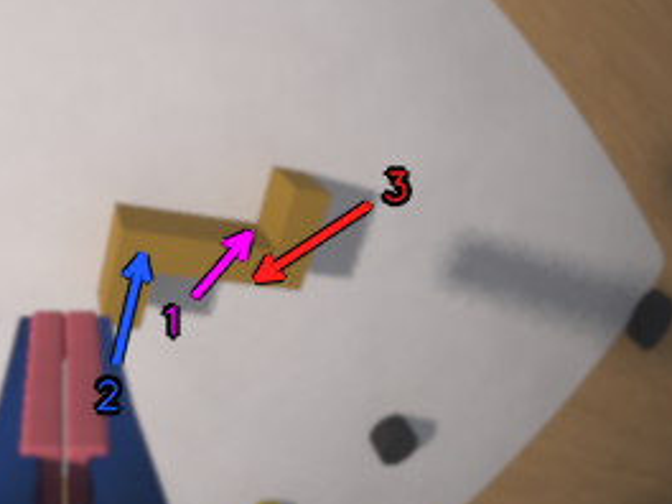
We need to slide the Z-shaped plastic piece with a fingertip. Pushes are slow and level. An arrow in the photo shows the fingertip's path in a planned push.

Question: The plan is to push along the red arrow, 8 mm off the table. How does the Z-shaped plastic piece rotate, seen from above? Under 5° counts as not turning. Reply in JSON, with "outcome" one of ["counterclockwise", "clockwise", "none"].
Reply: {"outcome": "clockwise"}
